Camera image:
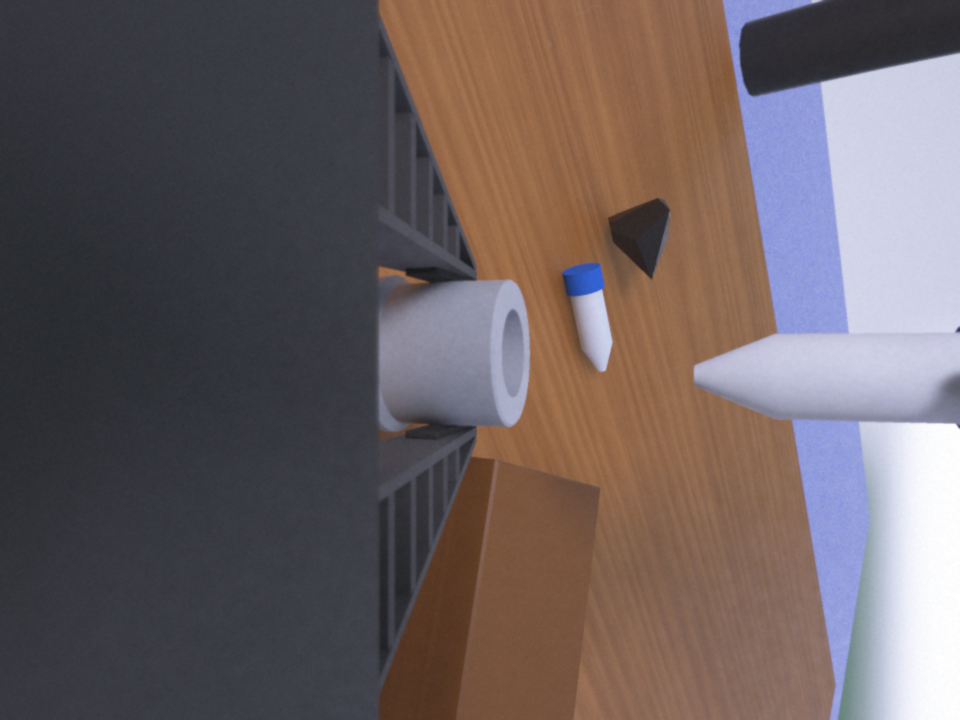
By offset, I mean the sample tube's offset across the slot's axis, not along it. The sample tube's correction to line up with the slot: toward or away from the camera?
Away

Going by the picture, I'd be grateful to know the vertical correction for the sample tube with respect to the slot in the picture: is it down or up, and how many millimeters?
Up, 3 mm
